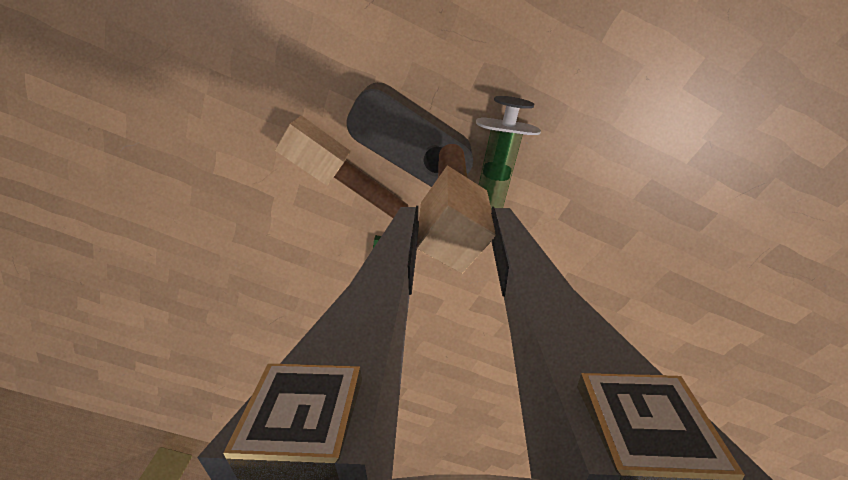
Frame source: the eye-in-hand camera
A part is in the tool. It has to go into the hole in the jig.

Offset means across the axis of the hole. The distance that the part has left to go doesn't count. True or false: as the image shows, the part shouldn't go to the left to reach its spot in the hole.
False

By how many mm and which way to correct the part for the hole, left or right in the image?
8.8 mm left

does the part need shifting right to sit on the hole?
no

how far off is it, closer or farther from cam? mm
closer, 9.5 mm
